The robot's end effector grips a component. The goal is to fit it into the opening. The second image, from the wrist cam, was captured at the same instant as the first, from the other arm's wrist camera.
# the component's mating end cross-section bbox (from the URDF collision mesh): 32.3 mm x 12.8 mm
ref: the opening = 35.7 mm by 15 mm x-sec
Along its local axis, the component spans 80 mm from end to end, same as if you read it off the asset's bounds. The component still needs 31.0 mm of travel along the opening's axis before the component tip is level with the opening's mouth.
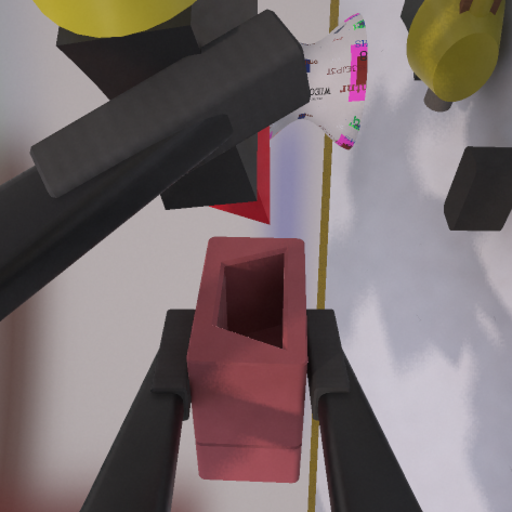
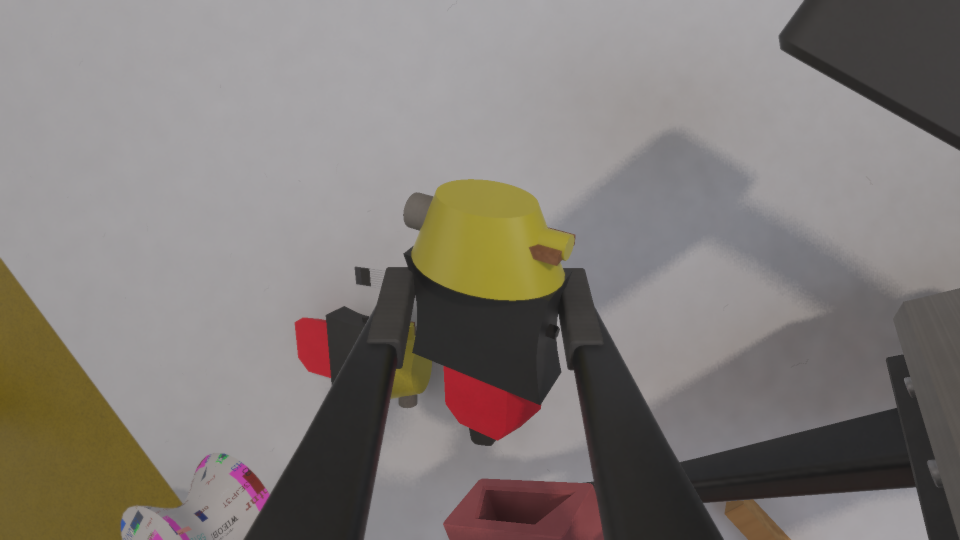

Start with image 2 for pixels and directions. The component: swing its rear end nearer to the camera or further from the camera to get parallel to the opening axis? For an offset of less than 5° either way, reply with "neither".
Further

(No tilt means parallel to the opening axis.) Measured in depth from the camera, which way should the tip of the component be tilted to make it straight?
Toward the camera

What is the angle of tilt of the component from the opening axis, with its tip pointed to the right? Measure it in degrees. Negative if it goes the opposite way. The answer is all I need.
-14.3

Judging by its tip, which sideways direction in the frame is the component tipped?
Left

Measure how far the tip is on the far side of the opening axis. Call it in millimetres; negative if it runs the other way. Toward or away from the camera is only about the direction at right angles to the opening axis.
-1

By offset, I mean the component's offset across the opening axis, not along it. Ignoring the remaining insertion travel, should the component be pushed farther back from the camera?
Yes.
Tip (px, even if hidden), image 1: (246, 178)
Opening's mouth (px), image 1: (252, 292)
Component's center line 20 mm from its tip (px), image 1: (223, 118)
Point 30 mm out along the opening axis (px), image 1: (251, 180)
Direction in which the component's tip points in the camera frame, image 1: [0.20, 0.37, 0.91]
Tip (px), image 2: (484, 422)
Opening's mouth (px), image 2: (515, 504)
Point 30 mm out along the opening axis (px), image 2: (485, 424)
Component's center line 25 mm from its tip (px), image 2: (485, 365)
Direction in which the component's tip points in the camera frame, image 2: [0.00, 0.83, 0.56]
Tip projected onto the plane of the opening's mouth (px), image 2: (516, 506)
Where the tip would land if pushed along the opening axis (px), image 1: (248, 294)
